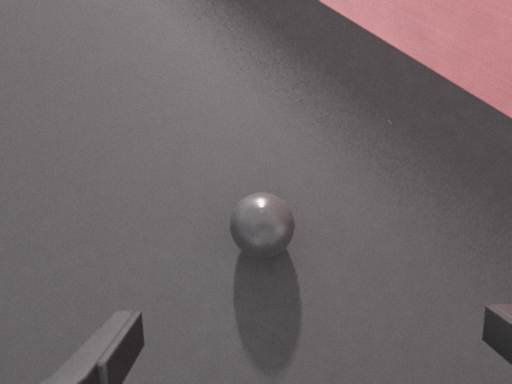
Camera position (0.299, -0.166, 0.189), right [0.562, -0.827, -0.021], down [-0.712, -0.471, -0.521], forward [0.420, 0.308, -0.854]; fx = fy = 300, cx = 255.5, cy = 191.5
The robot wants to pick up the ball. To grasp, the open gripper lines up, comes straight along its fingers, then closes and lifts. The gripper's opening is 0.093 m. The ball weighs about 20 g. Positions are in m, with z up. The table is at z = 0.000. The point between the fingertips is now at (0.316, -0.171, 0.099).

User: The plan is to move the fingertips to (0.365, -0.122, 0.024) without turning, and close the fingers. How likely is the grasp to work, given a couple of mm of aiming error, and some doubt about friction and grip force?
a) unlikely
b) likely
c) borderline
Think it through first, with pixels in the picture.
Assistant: Open fingertips: (185, 223) and (339, 220)
Their height above the table: 0.024 m
Way in: clear.
The fingers overlap it by 0.016 m from their tips.
Width at the pads: 0.038 m
Once gripped, the pads press on it about 15° from head-on.
Weight: about 20 g
Center of mass: (262, 224)
The pads can hold that.
Answer: b

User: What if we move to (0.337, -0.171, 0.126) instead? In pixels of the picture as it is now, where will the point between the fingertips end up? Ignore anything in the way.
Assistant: (371, 227)

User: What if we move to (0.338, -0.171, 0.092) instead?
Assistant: (341, 268)
